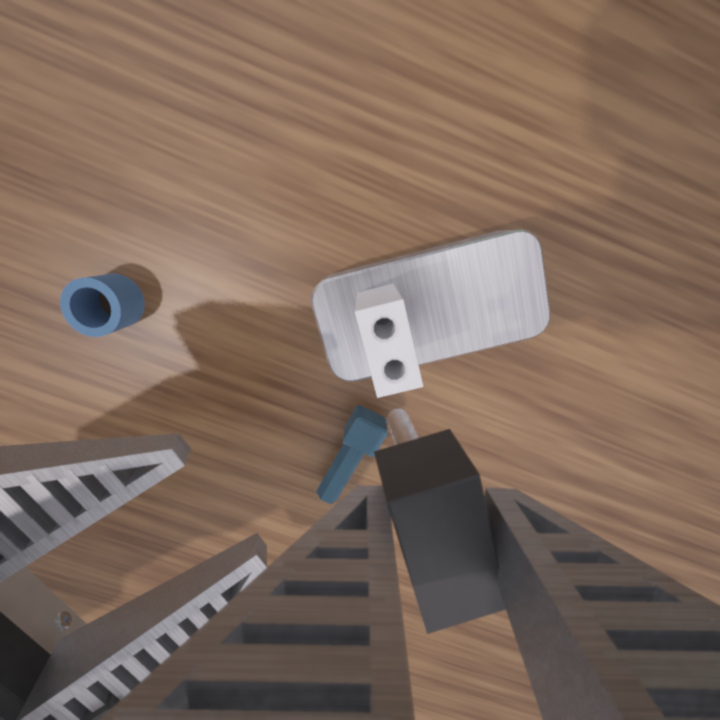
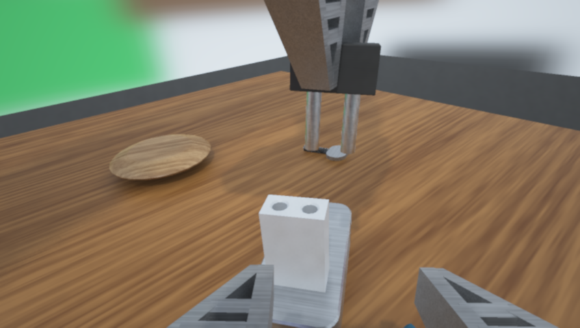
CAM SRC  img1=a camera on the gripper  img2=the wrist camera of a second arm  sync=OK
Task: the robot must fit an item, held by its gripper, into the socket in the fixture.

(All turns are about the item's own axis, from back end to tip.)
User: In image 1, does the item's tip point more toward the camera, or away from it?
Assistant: away
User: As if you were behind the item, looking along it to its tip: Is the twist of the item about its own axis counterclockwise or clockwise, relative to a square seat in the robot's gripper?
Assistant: counterclockwise
